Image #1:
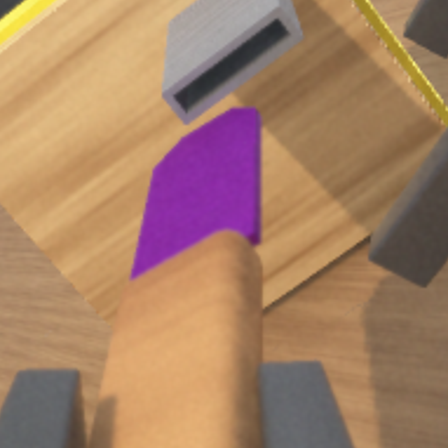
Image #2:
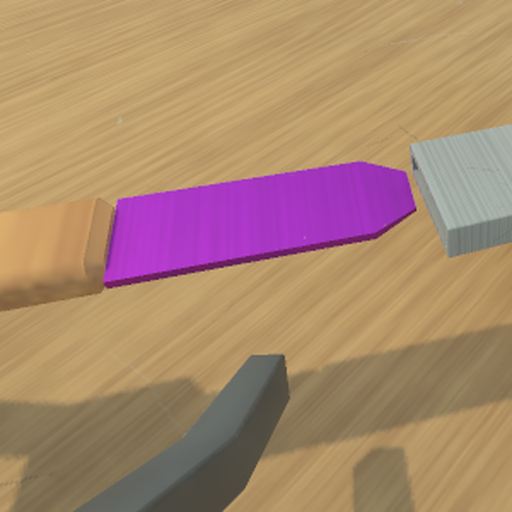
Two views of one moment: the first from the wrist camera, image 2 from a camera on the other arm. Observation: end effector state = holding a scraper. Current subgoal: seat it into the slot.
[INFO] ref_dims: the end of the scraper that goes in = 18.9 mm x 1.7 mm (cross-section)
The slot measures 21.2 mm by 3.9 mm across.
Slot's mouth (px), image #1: (232, 66)
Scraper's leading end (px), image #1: (209, 124)
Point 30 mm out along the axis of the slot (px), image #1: (238, 127)
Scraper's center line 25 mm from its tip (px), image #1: (201, 187)
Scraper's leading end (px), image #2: (411, 190)
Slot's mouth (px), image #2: (427, 197)
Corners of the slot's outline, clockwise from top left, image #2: (411, 153), (445, 229), (445, 247), (413, 170)
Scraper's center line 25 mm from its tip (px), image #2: (272, 214)
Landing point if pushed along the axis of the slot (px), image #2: (416, 189)
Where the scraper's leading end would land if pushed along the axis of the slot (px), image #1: (208, 122)

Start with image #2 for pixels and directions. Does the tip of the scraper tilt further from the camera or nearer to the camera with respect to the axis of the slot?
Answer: Nearer

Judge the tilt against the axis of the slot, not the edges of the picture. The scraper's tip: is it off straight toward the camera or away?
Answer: Toward, by 2.8°.

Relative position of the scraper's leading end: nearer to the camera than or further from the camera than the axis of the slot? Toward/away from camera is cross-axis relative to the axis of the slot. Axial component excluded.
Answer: Further

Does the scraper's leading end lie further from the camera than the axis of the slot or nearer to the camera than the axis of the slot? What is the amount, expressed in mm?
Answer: 10 mm further

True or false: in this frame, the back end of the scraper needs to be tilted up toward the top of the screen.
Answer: False

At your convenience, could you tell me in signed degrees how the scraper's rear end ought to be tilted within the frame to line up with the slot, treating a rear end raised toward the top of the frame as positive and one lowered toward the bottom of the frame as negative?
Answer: -2.4°

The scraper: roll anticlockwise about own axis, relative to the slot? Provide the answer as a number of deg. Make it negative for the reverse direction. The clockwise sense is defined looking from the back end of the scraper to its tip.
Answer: -4.6

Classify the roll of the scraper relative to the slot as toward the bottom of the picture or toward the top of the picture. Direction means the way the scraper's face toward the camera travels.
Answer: Down
